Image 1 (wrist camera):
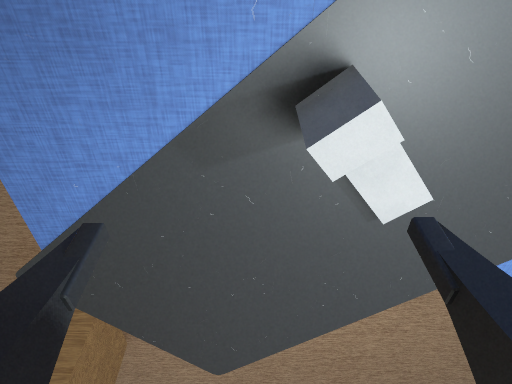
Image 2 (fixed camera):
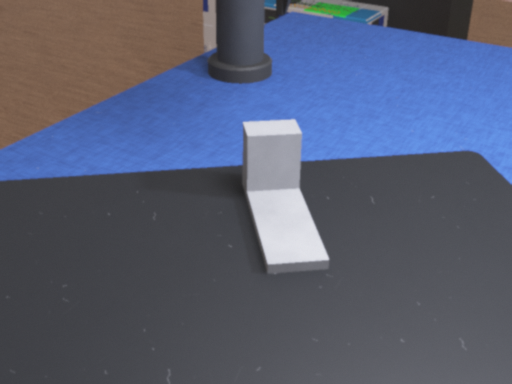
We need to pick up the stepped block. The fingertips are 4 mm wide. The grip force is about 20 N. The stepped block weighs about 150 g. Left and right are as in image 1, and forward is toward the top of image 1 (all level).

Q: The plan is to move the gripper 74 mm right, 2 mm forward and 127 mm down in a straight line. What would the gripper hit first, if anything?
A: Nothing
